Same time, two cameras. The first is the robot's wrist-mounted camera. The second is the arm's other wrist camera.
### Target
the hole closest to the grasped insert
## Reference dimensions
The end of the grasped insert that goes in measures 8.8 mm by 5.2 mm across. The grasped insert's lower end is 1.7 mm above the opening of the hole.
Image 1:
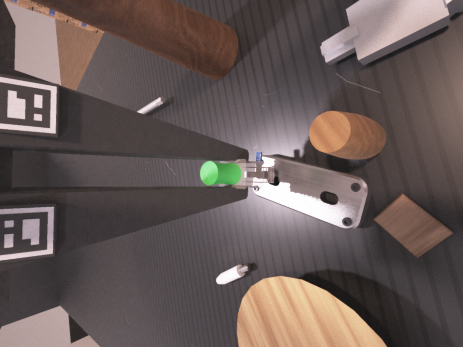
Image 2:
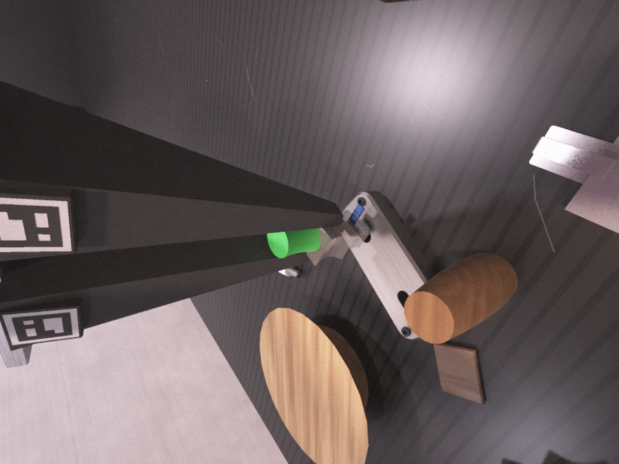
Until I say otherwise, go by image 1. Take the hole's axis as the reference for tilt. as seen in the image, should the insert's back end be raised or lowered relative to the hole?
it should be lowered.

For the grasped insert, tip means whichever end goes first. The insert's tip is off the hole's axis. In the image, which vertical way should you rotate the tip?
Up

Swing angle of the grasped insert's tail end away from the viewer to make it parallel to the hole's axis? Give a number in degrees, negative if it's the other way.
-1

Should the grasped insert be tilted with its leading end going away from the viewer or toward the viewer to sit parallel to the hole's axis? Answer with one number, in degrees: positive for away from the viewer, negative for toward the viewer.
1

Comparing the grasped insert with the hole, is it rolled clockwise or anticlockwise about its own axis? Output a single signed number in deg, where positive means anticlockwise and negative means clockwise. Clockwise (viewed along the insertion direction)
13

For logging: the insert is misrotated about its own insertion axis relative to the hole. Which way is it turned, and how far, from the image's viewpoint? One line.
counterclockwise 13 degrees

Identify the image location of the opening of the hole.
(273, 180)

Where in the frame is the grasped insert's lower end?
(270, 175)

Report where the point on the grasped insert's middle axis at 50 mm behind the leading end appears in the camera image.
(212, 173)

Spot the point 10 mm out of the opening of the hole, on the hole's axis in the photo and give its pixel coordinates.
(264, 181)

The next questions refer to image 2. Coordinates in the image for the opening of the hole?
(363, 233)

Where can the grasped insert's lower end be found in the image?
(363, 226)

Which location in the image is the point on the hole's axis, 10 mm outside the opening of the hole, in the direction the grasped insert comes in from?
(350, 236)

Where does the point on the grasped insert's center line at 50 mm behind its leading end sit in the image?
(282, 239)

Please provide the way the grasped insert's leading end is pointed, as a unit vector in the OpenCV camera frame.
[0.75, -0.12, 0.65]

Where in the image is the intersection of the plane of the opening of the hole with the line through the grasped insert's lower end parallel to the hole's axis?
(365, 226)

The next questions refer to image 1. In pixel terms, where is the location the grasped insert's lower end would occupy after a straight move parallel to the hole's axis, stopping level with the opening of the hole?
(271, 175)

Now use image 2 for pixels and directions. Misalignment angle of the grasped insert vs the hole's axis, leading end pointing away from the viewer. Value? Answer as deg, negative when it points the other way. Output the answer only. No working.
2

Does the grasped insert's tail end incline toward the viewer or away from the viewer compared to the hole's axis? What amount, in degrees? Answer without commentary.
Toward, 2 deg

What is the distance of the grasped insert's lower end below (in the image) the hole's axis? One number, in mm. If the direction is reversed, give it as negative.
-3.3

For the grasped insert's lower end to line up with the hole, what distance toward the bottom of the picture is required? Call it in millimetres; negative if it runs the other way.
3.3
